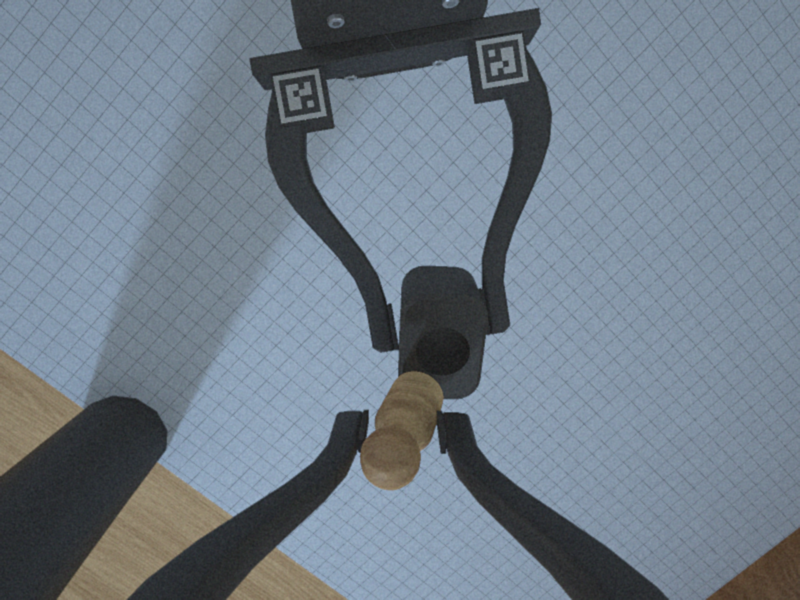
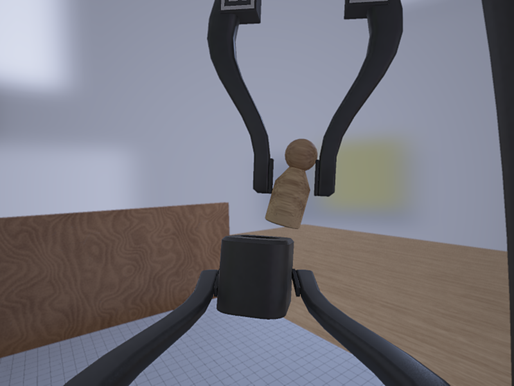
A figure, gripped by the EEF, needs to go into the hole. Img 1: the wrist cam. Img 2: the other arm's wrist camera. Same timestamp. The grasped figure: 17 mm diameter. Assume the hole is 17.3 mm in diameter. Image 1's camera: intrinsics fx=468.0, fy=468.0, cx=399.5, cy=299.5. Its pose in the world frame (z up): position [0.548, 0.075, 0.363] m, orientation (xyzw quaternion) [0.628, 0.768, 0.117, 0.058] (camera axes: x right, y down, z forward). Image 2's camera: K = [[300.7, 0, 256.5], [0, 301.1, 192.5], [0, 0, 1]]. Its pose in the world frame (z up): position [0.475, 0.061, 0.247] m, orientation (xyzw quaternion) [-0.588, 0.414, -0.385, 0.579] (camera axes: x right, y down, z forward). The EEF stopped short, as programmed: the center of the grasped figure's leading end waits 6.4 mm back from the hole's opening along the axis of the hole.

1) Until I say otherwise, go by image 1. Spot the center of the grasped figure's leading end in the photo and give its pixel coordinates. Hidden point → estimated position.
(416, 395)
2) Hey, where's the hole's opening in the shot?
(442, 352)
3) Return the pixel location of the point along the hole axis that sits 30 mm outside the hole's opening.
(451, 408)
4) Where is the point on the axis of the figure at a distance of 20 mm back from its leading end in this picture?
(402, 429)
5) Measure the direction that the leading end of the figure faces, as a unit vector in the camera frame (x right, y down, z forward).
[0.23, -0.27, 0.93]
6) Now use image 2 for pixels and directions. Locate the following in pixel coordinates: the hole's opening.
(260, 237)
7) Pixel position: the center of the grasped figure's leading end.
(281, 223)
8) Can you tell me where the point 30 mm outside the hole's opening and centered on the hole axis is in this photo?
(264, 168)
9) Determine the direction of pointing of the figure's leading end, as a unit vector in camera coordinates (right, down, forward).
[-0.26, 0.96, 0.05]
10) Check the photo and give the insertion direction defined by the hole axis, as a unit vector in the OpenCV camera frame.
[-0.07, 0.99, -0.10]
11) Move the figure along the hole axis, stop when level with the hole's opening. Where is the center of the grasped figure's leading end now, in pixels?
(281, 237)
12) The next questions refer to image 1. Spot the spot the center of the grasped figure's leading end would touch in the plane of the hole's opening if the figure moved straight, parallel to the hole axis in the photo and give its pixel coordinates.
(416, 384)
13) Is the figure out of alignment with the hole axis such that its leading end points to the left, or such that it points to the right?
Right
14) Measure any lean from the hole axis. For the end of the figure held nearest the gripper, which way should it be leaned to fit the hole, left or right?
right
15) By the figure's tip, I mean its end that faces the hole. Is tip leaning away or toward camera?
away
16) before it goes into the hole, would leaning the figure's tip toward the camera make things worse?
no
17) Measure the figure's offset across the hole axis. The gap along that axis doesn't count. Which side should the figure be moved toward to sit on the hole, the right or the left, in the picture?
right
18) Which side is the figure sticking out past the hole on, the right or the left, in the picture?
left
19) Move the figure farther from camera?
No
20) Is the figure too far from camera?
Yes
